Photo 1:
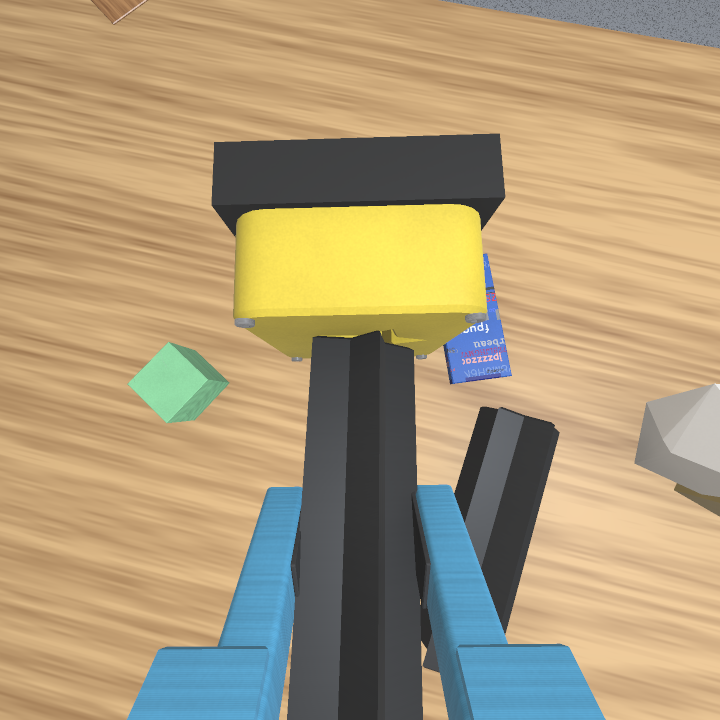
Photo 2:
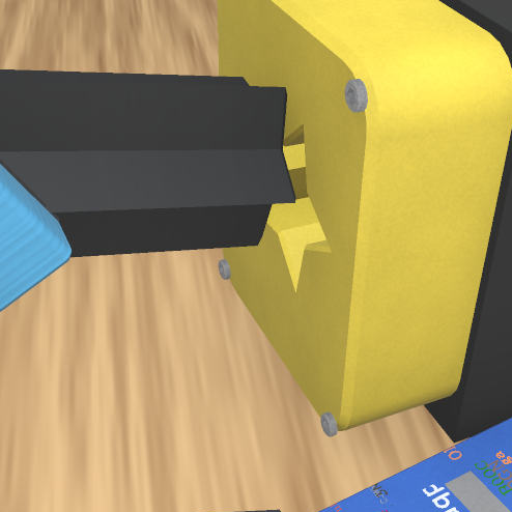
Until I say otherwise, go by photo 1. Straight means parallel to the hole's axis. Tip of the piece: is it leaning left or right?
Right.

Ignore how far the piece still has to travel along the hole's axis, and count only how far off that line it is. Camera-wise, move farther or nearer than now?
Farther

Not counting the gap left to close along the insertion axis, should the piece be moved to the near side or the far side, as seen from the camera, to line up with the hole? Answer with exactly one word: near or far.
far

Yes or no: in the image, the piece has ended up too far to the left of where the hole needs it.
Yes

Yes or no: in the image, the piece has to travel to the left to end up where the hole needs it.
No

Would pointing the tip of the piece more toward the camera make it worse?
No

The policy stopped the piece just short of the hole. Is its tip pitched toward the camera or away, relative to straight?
Its tip is pitched away from the camera.
